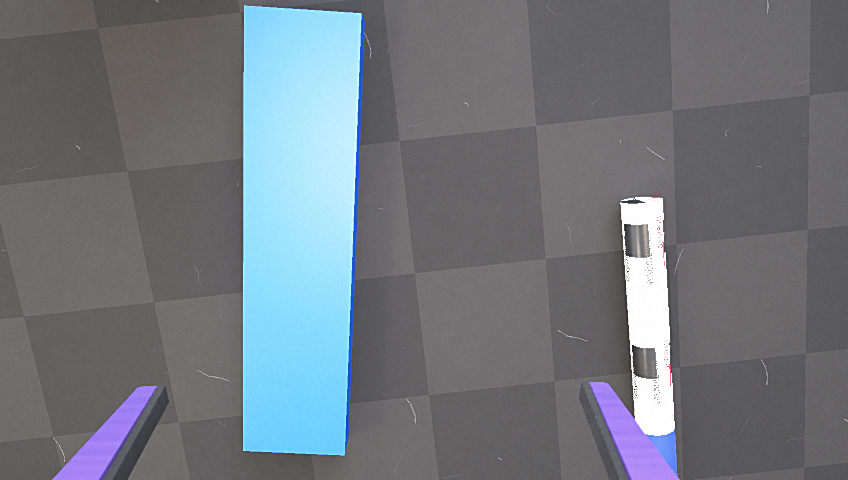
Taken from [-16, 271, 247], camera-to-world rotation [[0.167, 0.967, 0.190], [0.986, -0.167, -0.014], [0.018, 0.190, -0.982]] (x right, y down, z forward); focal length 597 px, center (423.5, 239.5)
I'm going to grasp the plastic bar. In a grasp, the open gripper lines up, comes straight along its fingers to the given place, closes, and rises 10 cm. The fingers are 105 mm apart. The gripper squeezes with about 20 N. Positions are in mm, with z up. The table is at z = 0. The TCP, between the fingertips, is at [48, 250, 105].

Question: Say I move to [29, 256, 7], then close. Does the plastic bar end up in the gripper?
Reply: No
